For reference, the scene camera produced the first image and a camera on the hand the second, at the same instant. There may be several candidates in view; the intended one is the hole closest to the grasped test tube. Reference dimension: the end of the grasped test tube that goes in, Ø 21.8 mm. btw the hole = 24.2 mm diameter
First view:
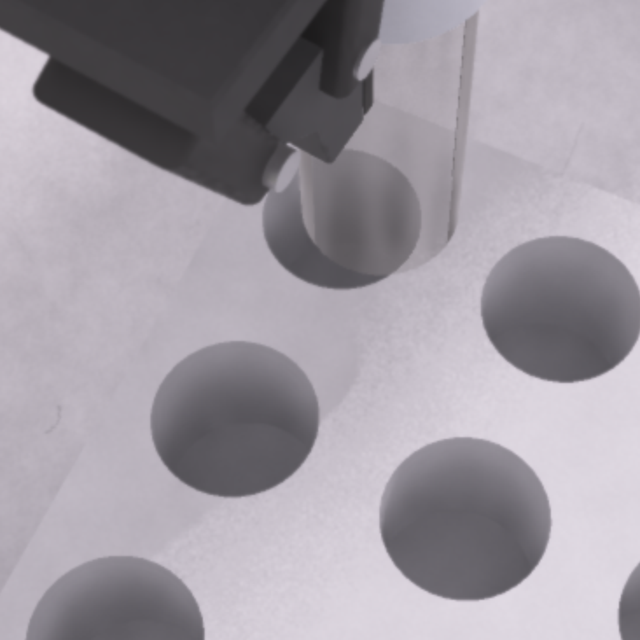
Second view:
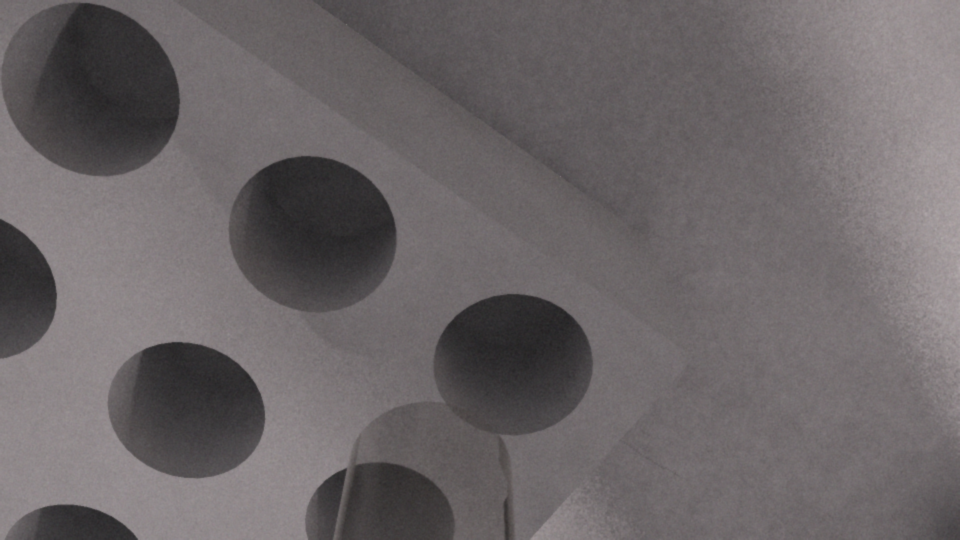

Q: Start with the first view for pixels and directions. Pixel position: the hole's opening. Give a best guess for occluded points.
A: [342, 218]
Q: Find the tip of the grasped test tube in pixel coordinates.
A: [380, 208]
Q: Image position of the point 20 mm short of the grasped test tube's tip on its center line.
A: [382, 132]
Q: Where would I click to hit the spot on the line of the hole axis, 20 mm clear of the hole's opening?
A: [340, 149]
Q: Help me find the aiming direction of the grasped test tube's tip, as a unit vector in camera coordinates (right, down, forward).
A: [-0.02, 0.45, 0.89]
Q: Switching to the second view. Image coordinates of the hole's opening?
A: [513, 366]
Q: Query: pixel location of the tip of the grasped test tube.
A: [430, 468]
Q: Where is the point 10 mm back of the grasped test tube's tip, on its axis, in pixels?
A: [427, 513]
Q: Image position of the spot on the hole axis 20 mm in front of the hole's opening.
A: [517, 437]
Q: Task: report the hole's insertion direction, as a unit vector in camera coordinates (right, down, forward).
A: [0.00, -0.39, 0.92]
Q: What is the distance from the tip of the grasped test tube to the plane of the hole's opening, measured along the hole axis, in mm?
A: 22.4 mm
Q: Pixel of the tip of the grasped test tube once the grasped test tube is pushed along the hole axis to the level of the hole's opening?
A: [436, 386]
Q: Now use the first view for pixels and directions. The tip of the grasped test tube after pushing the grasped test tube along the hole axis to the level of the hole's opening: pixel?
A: [379, 281]
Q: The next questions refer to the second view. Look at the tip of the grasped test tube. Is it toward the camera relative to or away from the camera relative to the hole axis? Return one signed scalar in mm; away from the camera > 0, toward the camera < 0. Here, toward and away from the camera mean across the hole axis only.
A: +3.5
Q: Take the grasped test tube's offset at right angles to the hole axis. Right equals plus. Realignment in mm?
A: 11.6 mm
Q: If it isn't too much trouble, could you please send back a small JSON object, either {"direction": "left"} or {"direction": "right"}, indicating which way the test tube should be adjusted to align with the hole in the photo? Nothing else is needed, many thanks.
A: {"direction": "right"}
